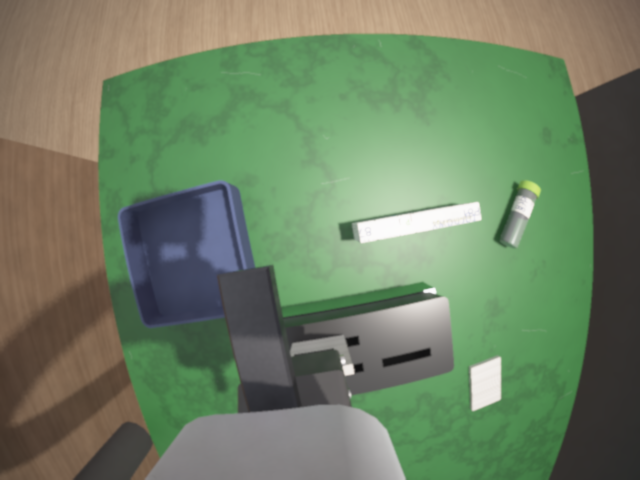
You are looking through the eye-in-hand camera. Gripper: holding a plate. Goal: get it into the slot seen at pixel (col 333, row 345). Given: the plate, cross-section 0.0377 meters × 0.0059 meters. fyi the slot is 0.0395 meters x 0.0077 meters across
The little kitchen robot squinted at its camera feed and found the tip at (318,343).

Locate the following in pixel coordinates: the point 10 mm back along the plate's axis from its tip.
(318,347)
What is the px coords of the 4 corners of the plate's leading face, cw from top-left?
(292,343), (343,334), (344,342), (294,350)
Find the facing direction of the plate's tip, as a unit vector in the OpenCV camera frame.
[-0.01, 0.03, 1.00]
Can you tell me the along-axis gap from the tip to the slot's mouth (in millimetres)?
2.2 mm
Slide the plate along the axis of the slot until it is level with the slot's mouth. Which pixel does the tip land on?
(318,342)
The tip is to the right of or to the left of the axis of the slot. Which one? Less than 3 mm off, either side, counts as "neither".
Left
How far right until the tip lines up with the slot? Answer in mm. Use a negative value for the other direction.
10.3
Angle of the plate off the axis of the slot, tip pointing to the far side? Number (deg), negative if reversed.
0
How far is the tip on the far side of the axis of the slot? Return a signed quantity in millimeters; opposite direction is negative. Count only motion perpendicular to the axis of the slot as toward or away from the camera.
-3.2
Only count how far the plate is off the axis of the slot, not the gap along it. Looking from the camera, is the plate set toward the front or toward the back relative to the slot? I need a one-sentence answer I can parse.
It is set toward the front.
